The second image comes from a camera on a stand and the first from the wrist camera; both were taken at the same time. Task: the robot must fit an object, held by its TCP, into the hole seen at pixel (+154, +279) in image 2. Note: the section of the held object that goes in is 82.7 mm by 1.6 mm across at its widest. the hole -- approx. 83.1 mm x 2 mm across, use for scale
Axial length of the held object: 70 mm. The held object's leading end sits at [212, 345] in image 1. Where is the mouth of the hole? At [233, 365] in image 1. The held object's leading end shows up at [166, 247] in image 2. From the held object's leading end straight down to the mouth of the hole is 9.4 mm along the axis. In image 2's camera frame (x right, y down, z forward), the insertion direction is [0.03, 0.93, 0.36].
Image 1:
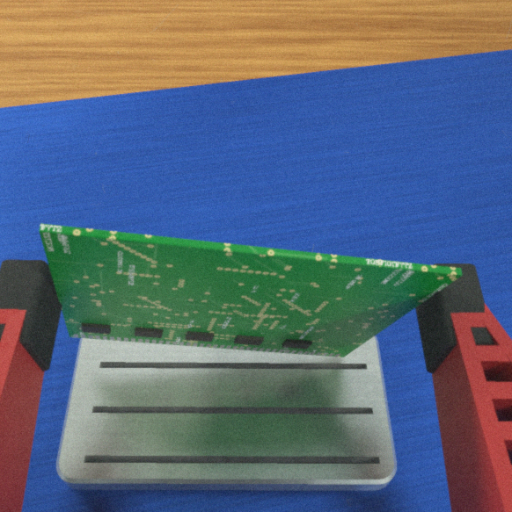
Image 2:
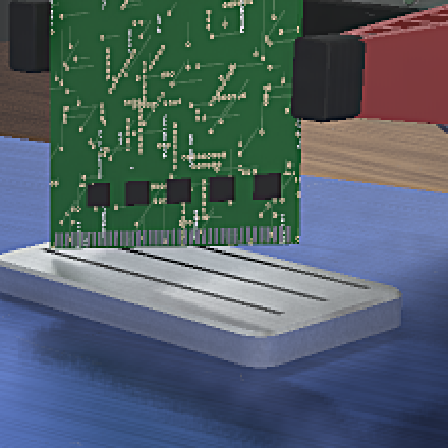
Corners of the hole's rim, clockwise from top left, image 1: [105, 361], [361, 363], [362, 369], [104, 367]
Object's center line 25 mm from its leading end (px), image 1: [226, 320]
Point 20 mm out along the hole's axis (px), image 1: [233, 335]
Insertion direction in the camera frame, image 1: [-0.02, 0.59, 0.80]
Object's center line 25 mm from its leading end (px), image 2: [166, 138]
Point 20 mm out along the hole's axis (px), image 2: [153, 196]
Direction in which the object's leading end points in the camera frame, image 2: [0.00, 1.00, 0.10]
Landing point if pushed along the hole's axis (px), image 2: [166, 286]
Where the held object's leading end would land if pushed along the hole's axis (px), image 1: [213, 359]
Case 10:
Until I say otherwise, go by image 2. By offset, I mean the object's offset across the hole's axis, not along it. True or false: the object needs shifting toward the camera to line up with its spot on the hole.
False
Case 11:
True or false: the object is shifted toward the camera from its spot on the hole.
True
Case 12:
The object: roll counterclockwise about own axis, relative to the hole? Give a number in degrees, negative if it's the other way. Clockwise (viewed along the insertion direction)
0.0
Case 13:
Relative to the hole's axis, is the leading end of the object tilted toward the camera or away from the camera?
Toward
